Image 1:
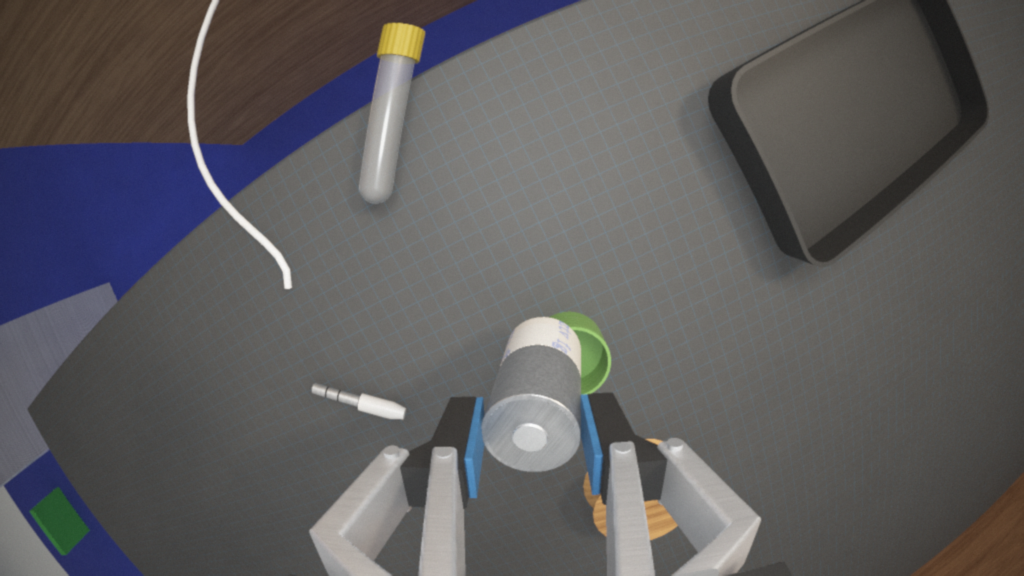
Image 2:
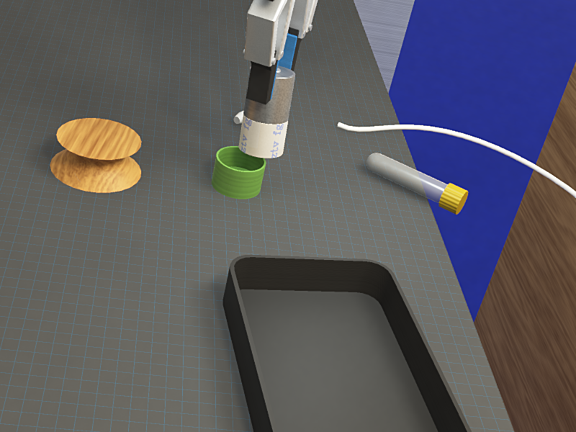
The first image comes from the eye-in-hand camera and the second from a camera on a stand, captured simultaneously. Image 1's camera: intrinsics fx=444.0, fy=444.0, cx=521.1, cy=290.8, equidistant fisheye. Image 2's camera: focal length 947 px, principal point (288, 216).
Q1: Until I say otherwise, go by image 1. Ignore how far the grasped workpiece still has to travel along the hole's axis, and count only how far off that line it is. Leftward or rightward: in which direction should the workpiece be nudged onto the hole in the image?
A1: Rightward

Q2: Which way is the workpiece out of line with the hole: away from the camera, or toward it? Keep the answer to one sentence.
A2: It is out of line toward the camera.

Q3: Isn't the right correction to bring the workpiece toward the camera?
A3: No

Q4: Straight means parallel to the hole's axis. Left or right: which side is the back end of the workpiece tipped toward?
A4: Left

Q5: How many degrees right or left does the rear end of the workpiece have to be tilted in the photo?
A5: 7° right.

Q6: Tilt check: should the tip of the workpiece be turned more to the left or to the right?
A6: left

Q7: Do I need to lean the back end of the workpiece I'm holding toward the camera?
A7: Yes.

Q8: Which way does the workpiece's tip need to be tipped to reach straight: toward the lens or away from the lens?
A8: Away from the lens, by 4°.
